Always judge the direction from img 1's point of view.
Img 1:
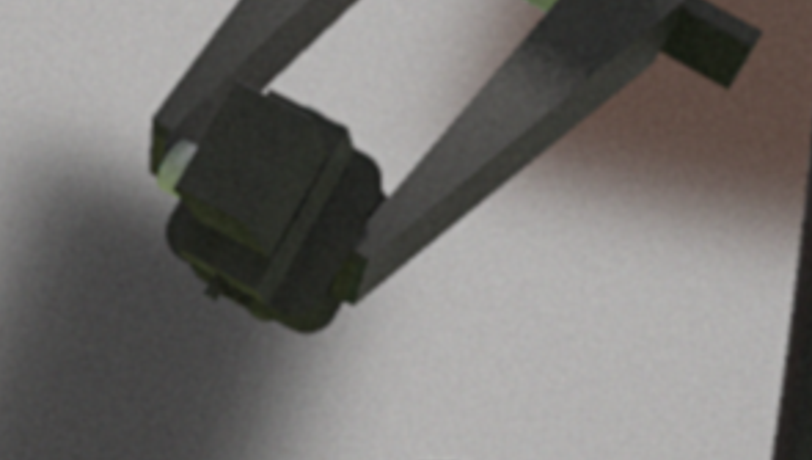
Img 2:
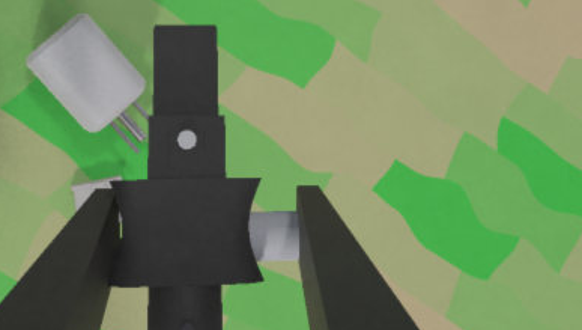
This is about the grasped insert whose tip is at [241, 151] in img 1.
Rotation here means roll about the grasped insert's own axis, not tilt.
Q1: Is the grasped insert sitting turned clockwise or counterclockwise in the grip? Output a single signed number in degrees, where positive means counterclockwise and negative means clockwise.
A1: 6
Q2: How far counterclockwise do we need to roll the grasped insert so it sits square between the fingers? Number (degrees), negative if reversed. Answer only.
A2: -6
